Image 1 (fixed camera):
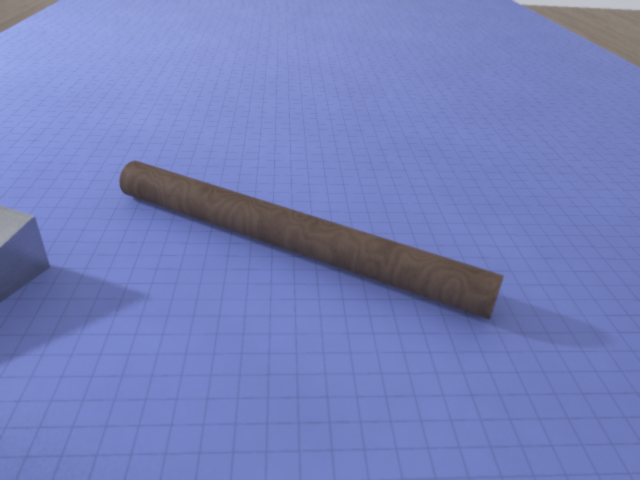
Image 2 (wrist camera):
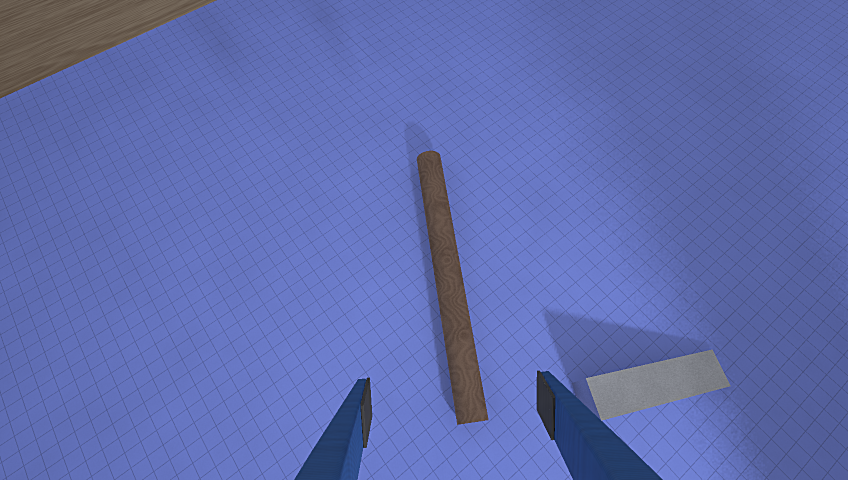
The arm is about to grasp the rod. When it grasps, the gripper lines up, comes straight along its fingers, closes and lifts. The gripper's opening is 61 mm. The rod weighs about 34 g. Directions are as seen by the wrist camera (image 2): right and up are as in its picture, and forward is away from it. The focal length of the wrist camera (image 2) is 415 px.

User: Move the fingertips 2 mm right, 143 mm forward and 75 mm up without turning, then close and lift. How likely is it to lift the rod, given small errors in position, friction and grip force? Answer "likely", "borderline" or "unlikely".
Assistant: borderline
